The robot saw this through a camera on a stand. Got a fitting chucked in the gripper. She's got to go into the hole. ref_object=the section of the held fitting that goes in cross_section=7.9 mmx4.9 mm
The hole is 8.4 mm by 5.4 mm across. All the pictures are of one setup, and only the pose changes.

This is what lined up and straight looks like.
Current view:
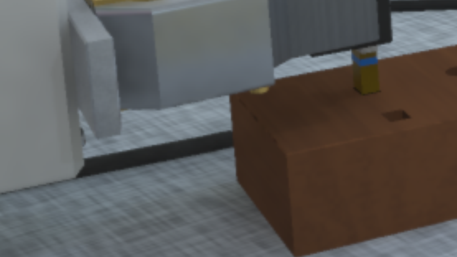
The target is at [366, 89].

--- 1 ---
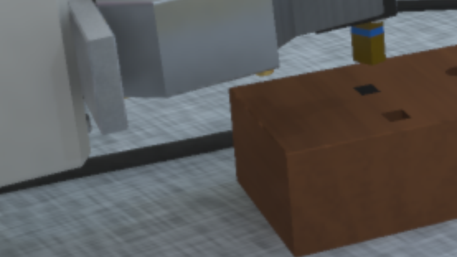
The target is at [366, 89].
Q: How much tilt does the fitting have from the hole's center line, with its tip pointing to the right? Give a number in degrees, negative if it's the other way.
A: 0
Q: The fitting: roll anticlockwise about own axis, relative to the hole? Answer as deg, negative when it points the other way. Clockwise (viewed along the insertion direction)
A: 25
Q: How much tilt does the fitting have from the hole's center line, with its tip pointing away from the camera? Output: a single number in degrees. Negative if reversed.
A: 0
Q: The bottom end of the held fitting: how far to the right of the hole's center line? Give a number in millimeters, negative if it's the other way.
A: 1.3

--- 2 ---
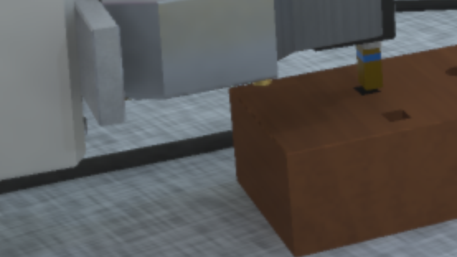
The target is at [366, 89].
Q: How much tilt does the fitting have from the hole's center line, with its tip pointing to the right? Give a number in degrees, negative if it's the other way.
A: 0
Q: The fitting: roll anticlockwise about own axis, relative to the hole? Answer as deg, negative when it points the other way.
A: -3
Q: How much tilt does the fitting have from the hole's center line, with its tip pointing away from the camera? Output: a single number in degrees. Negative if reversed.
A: 0
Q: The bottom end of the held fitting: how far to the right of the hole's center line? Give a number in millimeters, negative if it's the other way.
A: 1.2

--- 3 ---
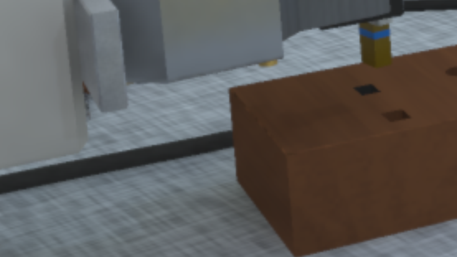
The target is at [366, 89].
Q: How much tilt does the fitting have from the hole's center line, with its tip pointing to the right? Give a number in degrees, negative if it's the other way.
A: 0
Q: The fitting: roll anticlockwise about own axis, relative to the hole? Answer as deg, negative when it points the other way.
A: 12
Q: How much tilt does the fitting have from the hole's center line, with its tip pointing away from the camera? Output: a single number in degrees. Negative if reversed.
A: 0
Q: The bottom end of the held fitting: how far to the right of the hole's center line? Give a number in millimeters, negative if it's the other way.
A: 3.2

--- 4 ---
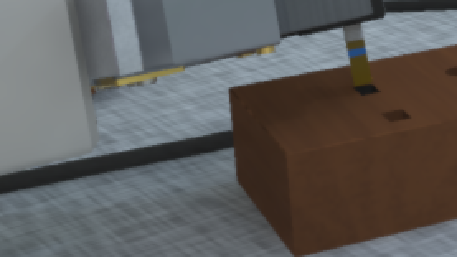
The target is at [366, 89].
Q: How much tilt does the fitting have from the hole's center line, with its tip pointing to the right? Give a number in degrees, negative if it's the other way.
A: 6
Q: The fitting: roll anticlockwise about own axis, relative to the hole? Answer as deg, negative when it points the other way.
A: -15
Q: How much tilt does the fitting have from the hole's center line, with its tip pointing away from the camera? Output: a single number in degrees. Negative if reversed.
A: -15
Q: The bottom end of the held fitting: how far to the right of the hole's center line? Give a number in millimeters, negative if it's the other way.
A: -0.8
